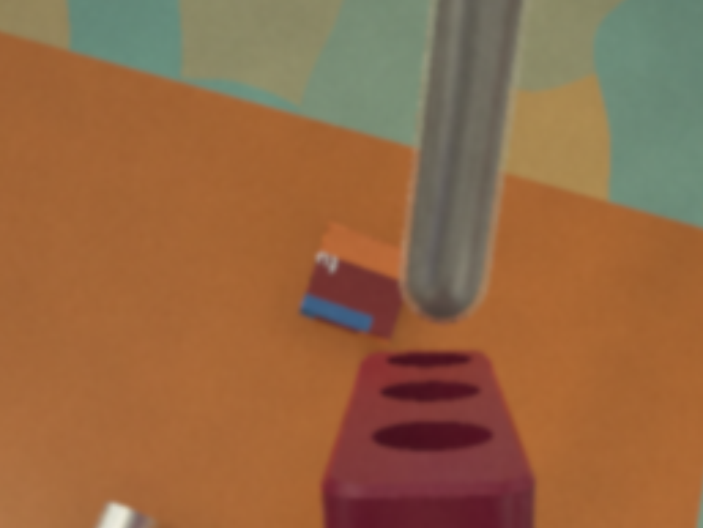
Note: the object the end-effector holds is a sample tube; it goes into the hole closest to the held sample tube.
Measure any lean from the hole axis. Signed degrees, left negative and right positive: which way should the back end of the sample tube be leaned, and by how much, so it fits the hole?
-9°

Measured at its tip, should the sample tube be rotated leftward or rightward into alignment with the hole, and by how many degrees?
Rightward, 9°

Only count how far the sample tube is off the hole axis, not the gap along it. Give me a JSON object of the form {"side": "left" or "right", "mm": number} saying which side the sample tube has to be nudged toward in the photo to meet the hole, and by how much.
{"side": "left", "mm": 1.5}

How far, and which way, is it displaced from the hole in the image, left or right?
1.5 mm right
